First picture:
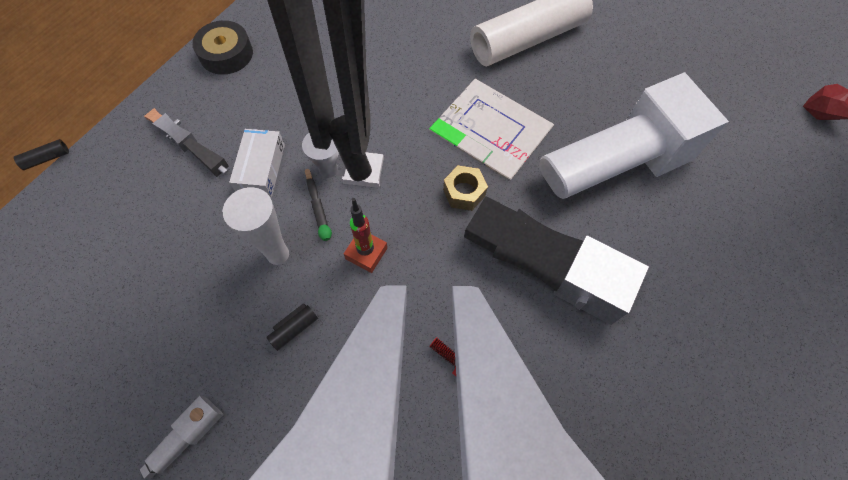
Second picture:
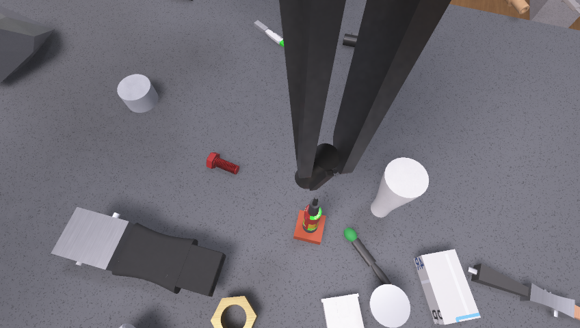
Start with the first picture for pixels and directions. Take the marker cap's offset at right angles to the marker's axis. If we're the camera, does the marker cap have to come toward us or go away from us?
away from us
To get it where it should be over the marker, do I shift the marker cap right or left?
left
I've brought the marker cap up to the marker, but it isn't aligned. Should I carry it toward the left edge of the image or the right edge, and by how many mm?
The left edge, 6.3 mm
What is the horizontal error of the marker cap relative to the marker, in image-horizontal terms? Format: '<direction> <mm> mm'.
right 6.3 mm
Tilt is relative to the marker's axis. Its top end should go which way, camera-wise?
Toward the camera.
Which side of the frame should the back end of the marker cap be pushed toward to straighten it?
Right
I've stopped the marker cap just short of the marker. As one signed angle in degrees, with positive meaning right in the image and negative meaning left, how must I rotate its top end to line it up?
9°
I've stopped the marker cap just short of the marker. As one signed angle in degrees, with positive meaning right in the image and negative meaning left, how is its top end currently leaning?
-9°
